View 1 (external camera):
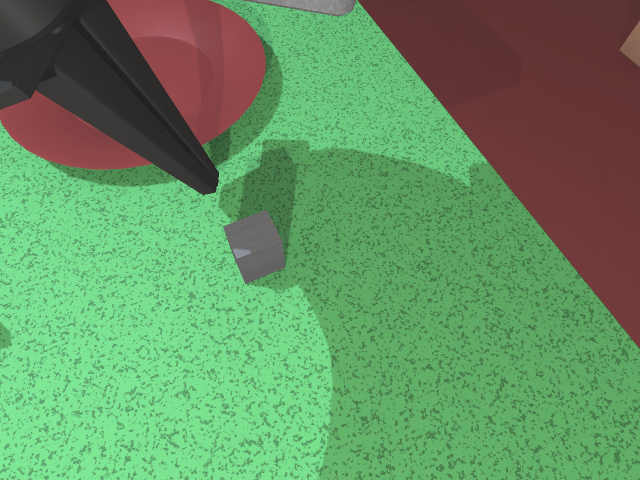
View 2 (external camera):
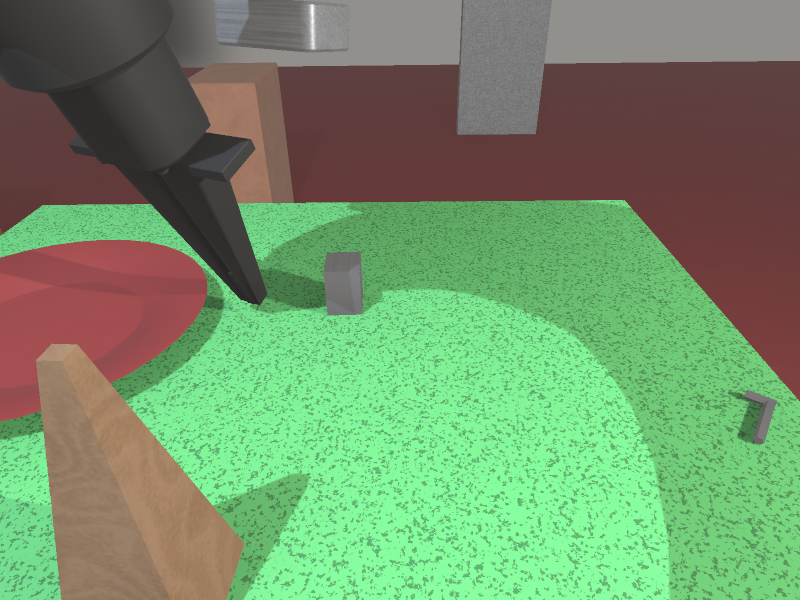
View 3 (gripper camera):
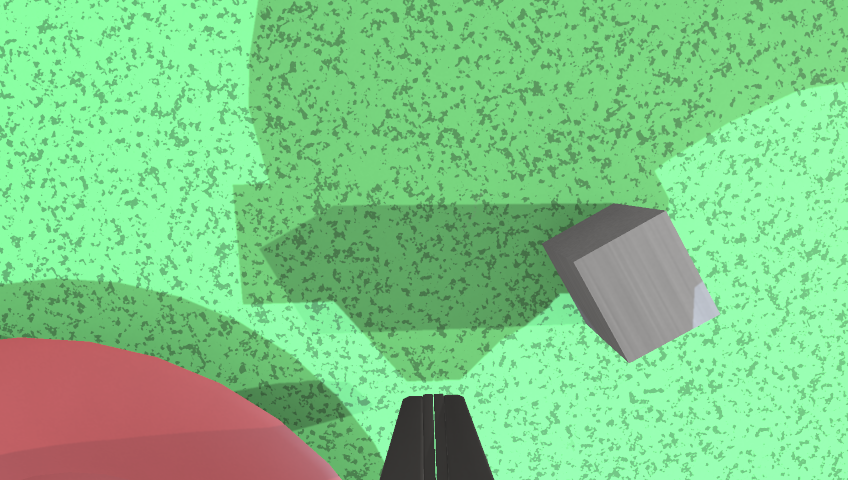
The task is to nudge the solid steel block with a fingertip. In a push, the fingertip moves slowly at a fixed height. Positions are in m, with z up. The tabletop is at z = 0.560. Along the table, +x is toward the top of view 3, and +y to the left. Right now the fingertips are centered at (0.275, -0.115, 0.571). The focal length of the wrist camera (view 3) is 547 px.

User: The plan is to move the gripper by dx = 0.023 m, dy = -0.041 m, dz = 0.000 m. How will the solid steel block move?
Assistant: It slides, and turns counterclockwise by about 30° (seen from above).
